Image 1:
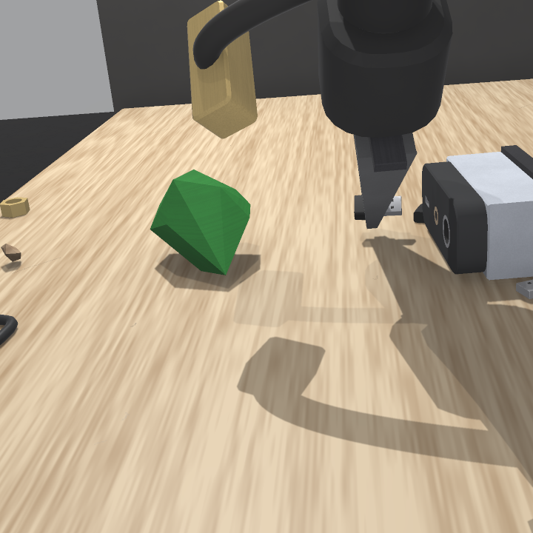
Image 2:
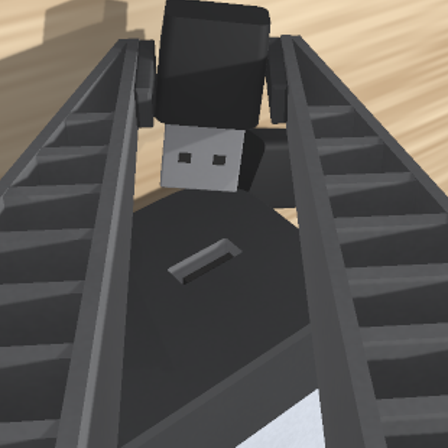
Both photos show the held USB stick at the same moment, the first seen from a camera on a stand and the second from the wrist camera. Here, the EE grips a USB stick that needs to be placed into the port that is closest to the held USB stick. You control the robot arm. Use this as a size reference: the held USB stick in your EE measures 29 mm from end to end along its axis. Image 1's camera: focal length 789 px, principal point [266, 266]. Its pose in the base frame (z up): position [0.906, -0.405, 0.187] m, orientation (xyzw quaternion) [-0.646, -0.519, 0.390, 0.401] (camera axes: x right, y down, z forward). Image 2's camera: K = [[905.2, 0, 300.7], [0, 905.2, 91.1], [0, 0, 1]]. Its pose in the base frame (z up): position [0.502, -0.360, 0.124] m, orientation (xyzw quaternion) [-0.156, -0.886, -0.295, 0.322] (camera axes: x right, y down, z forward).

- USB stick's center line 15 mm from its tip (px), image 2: [208, 98]
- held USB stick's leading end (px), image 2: [198, 182]
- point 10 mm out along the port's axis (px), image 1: [411, 203]
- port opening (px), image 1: [427, 201]

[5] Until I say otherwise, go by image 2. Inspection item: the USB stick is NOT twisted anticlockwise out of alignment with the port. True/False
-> True
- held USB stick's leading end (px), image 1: [401, 205]
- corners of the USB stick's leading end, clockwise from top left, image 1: [401, 195], [401, 199], [401, 215], [401, 211]
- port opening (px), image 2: [205, 260]
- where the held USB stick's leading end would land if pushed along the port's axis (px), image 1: [427, 203]

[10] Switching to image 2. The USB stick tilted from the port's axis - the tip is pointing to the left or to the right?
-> left

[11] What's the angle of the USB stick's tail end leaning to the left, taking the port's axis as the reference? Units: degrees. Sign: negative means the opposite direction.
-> -8

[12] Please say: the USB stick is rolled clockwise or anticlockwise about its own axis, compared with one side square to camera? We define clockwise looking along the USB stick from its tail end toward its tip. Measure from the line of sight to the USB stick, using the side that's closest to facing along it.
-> anticlockwise
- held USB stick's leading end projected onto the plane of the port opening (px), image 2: [201, 257]
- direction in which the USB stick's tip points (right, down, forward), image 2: [-0.15, 0.89, 0.42]

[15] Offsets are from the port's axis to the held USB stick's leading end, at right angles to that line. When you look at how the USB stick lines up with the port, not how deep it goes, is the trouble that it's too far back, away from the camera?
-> Yes
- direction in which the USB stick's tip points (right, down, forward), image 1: [0.98, -0.03, -0.20]
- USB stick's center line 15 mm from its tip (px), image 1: [377, 206]
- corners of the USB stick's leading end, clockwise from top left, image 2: [160, 172], [235, 177], [236, 192], [159, 187]

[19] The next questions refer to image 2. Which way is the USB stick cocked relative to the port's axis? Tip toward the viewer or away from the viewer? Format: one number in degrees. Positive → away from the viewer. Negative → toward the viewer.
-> -7

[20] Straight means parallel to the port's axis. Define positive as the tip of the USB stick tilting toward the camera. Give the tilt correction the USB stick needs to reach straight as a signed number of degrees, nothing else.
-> -7
